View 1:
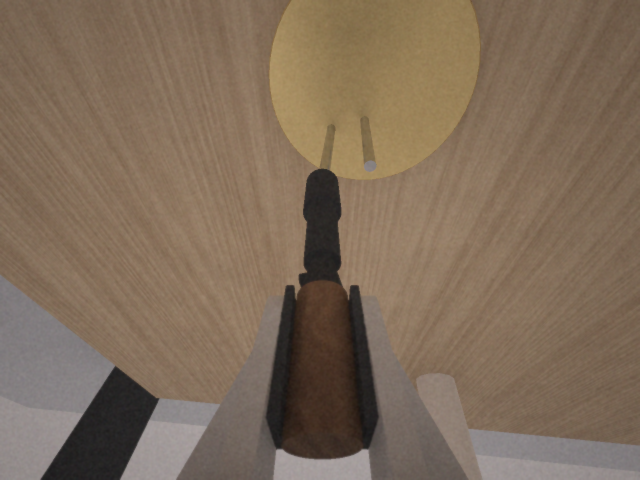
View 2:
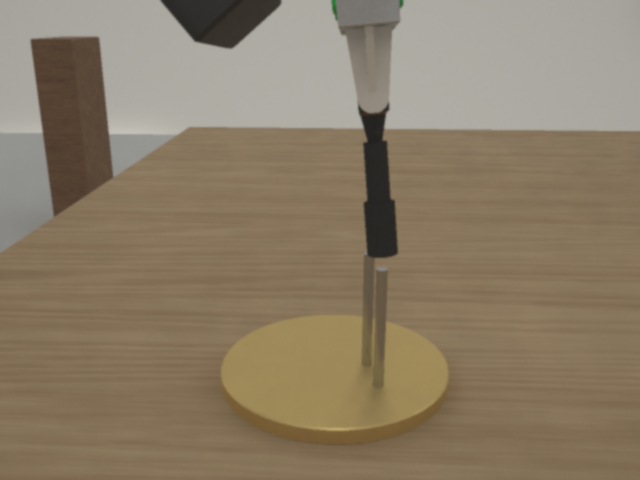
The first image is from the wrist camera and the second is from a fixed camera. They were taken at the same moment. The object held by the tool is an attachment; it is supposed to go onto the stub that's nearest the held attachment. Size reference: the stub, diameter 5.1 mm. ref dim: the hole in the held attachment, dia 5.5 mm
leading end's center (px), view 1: x=322, y=183
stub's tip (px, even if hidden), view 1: x=323, y=175
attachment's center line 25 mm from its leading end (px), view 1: x=322, y=216
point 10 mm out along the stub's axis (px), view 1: x=321, y=187
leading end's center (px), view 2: x=382, y=254
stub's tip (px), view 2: x=382, y=268
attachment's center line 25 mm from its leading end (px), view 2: x=378, y=196
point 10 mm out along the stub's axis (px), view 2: x=382, y=246
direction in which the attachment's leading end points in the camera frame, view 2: [0.09, 0.97, 0.24]
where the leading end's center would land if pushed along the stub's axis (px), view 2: x=382, y=268
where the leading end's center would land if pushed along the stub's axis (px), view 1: x=323, y=175

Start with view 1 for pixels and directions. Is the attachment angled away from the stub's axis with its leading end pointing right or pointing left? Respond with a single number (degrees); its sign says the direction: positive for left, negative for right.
4

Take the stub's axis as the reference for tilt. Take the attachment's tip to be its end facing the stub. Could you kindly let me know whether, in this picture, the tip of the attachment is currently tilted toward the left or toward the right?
The tip is tilted toward the left.

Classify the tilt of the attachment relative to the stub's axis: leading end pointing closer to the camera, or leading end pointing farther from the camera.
farther

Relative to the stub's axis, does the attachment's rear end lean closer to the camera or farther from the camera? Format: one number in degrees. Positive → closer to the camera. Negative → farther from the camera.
6

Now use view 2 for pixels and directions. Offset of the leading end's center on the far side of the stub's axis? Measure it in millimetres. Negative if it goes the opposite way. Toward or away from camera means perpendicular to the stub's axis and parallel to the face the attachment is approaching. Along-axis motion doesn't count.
-0.1

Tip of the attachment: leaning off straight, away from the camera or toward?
Toward

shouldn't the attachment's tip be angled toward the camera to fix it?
no

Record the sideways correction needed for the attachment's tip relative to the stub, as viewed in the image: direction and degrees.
Left, 6°

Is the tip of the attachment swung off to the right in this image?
Yes.
